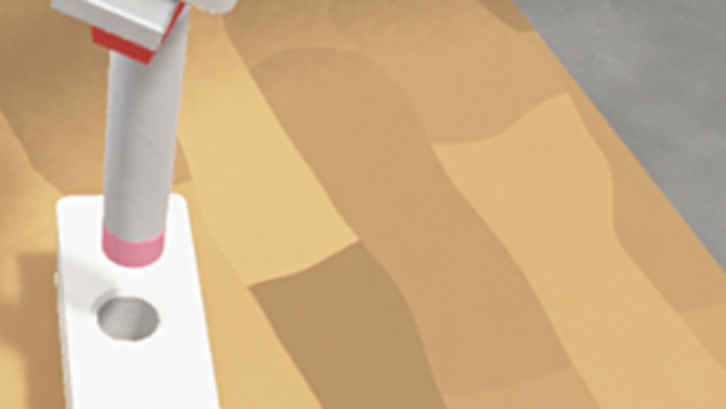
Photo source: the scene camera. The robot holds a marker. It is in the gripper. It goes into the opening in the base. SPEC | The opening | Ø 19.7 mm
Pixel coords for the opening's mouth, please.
(128, 314)
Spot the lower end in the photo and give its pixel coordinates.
(132, 247)
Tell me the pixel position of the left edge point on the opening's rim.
(96, 312)
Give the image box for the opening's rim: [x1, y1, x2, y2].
[96, 291, 160, 338]
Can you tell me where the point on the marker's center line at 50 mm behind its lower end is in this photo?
(142, 117)
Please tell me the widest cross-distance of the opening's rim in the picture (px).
64 px
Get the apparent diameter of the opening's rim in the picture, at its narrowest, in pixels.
47 px
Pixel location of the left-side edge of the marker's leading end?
(103, 245)
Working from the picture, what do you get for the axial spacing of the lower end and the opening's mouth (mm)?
28.8 mm
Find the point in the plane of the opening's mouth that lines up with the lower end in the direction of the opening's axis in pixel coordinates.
(128, 314)
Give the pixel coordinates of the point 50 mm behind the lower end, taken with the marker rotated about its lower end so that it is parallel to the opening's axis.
(140, 113)
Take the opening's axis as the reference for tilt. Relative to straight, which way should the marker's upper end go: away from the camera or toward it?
Its upper end should go away from the camera.
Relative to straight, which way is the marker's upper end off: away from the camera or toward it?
Its upper end is off toward the camera.
